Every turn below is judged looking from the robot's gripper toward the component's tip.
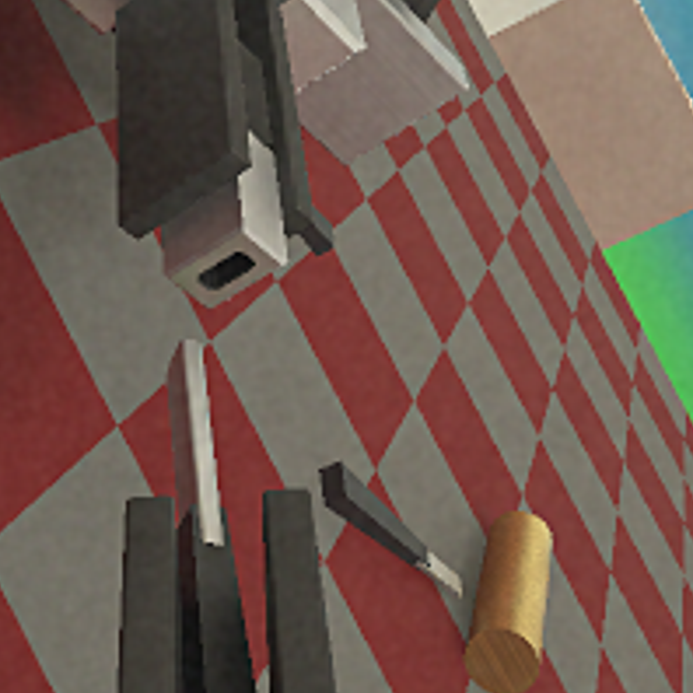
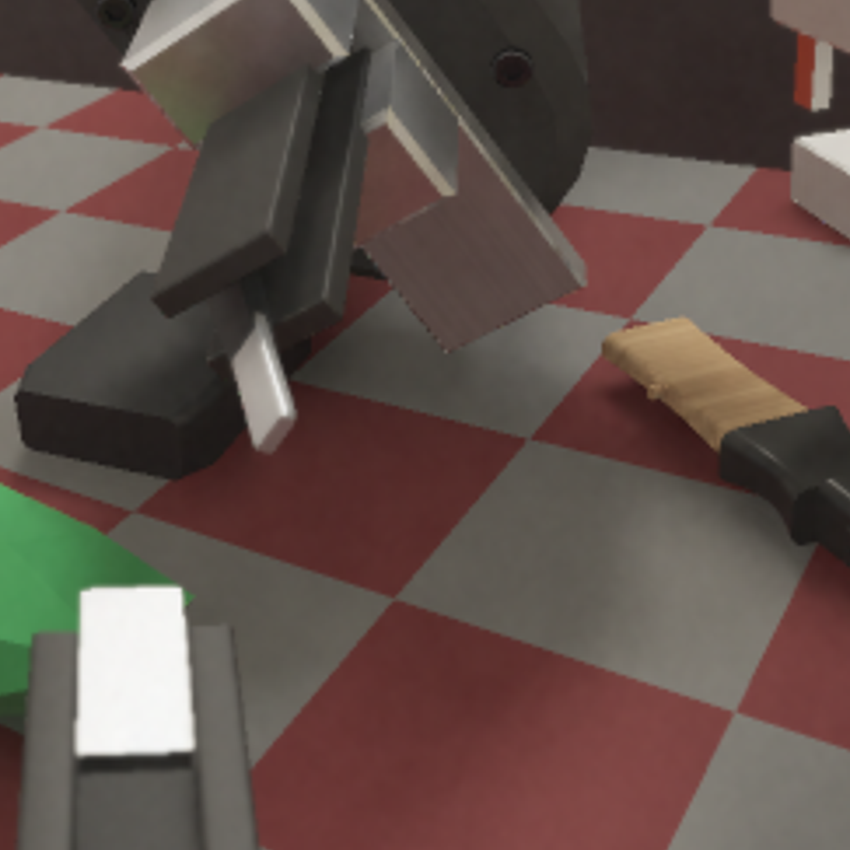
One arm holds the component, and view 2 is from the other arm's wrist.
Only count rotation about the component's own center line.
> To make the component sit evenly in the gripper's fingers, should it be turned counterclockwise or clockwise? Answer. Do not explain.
counterclockwise
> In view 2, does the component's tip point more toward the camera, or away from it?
toward
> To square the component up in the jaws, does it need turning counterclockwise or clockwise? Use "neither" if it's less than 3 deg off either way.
counterclockwise
